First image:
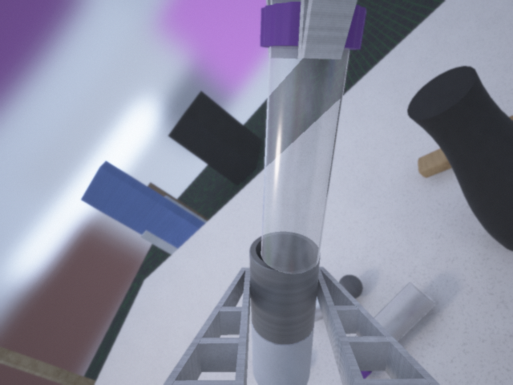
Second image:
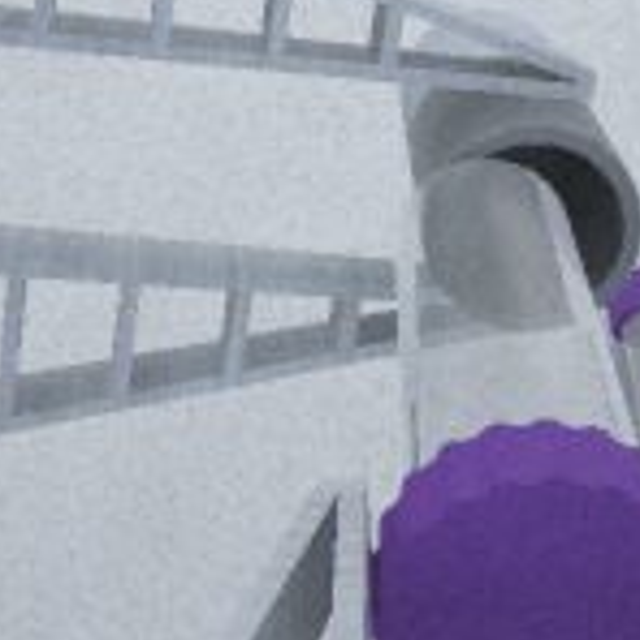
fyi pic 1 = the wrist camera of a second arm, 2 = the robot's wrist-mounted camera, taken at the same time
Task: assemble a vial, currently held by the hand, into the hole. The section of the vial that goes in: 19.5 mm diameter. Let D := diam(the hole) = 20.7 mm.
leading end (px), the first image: (289, 256)
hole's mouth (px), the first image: (284, 249)
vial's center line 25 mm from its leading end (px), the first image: (295, 188)
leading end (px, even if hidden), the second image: (481, 237)
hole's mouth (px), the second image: (533, 230)
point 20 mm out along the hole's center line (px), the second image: (557, 298)
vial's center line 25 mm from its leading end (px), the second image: (498, 336)
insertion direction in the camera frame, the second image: [-0.03, -0.22, 0.97]
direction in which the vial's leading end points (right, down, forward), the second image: [0.00, -0.26, 0.97]
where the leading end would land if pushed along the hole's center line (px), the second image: (481, 233)
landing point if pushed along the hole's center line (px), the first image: (289, 259)
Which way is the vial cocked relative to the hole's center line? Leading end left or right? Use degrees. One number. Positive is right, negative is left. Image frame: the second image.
+2
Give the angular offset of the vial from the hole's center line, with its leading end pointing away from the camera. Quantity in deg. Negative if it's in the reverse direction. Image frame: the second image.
-2
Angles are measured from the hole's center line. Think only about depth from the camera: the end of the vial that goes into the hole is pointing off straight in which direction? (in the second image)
Toward the camera
